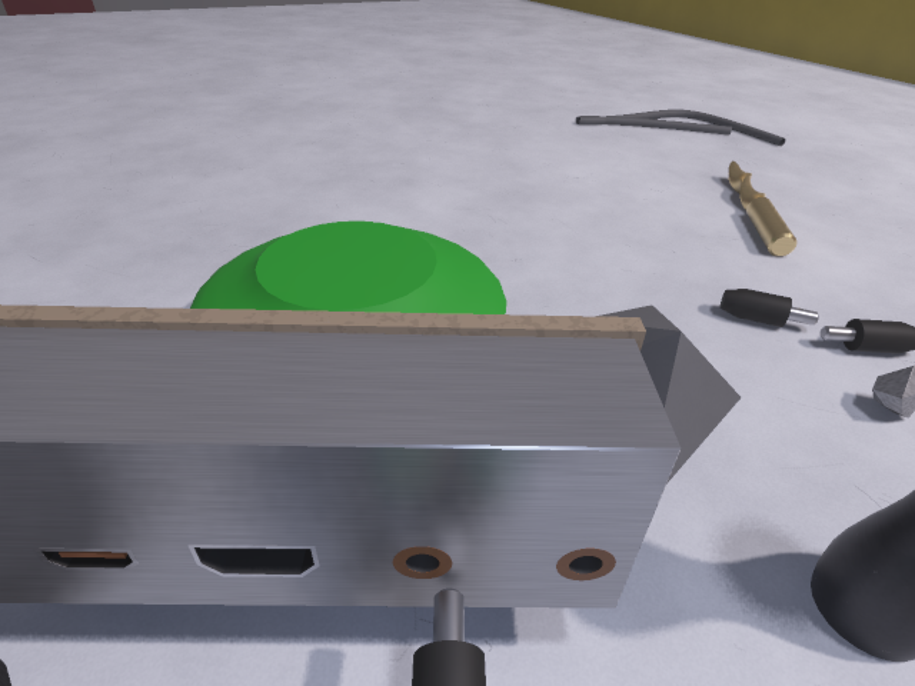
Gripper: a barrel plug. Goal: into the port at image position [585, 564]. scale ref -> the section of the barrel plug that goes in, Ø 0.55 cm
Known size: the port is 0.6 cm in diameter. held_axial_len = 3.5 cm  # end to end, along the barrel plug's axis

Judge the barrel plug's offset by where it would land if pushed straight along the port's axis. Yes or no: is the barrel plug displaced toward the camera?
No
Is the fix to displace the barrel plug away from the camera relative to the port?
No
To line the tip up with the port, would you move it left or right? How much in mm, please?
right, 25.2 mm
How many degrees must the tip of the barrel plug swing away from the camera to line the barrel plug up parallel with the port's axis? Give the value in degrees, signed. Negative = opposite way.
0
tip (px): (448, 593)
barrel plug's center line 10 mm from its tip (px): (449, 650)
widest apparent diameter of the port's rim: 34 px
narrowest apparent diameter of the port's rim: 18 px
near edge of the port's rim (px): (586, 555)
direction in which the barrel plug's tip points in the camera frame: [-0.01, -0.61, 0.79]
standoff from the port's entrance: 1.6 mm
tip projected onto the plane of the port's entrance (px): (449, 585)
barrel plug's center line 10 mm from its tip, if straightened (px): (448, 650)
